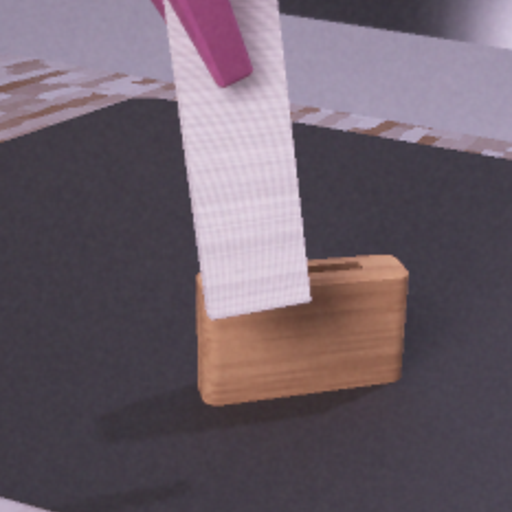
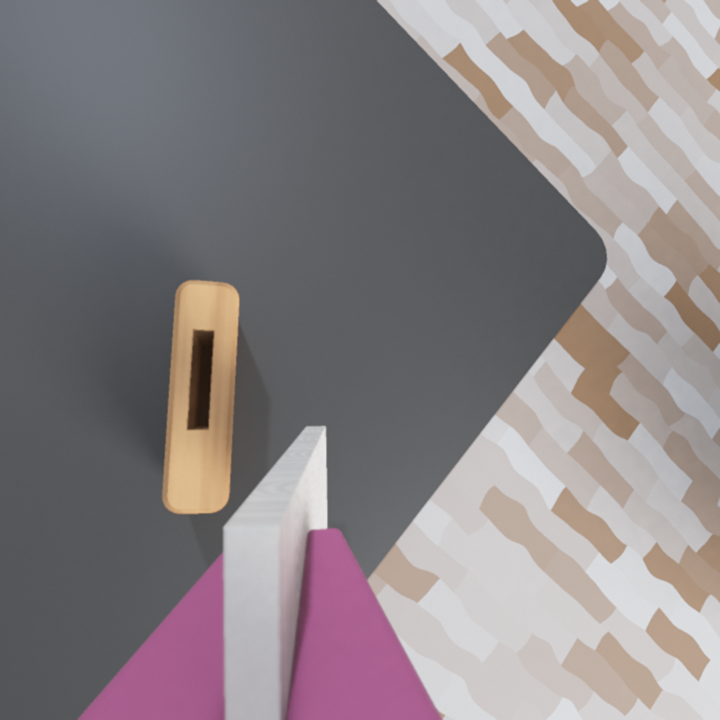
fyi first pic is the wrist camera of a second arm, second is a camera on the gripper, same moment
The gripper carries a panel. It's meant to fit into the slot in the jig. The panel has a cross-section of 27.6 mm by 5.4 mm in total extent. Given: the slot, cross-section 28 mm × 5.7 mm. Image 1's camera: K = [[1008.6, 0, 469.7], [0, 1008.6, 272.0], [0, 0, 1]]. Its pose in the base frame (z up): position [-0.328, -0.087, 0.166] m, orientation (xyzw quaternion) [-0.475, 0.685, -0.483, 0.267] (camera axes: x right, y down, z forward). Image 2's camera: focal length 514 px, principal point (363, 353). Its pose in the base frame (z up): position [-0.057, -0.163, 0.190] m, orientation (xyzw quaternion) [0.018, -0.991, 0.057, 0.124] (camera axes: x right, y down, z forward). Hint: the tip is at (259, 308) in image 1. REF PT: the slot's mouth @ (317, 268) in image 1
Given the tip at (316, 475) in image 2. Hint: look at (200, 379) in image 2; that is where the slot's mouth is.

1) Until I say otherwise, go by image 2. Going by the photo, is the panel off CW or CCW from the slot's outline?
It's off 3° CCW.
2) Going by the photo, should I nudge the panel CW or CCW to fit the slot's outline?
Nudge it 3° CW.
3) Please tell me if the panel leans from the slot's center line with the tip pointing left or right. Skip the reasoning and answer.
right
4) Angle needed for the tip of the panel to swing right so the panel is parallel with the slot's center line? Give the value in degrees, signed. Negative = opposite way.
-13
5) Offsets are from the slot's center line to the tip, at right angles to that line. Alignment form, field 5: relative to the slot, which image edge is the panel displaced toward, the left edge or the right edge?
Right edge
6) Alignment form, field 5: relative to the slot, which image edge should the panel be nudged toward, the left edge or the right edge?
Left edge
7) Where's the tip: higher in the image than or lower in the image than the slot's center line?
lower
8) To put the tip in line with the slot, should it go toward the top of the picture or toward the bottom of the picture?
up
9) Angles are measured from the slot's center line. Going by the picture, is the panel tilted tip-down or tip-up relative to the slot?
tip-up
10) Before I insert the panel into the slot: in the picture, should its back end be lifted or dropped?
Lifted
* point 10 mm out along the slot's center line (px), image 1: (319, 238)
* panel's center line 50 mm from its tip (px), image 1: (236, 125)
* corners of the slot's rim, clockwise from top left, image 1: (271, 268), (357, 261), (363, 268), (275, 275)
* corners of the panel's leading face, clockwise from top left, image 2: (306, 426), (325, 426), (327, 525), (308, 525)
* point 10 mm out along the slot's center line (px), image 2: (198, 377)
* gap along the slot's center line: 4 mm
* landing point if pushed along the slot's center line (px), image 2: (314, 473)
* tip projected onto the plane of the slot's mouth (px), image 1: (259, 322)
